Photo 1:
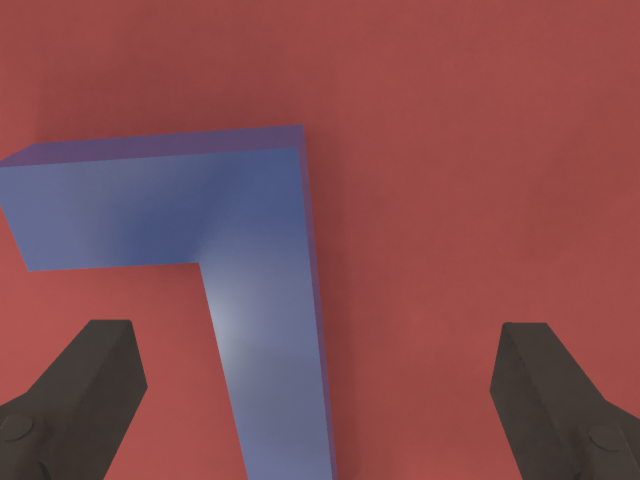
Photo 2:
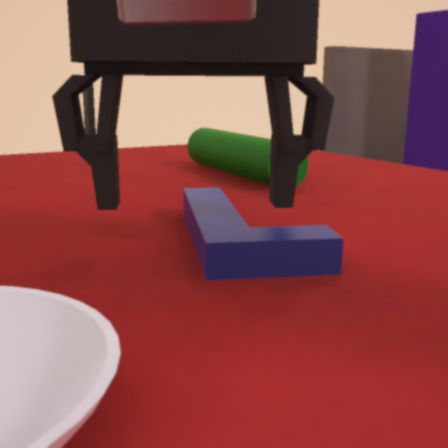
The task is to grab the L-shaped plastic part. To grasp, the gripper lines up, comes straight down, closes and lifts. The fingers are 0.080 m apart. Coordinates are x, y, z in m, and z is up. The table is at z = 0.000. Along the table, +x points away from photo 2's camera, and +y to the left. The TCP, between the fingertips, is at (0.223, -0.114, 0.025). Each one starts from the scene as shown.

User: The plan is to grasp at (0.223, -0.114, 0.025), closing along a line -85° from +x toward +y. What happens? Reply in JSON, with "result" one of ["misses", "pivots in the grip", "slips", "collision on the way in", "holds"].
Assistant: {"result": "misses"}

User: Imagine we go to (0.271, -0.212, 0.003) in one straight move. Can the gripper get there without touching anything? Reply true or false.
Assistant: false

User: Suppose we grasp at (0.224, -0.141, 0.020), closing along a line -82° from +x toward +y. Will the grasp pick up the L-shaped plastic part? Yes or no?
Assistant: No

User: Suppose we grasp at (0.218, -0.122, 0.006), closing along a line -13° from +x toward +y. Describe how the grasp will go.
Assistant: A finger hits the L-shaped plastic part on the way in.

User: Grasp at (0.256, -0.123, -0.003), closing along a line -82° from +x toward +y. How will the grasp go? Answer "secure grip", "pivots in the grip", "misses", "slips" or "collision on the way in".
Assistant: collision on the way in

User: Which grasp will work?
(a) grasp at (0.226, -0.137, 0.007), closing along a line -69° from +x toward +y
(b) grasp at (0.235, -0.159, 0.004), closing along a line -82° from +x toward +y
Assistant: (a)
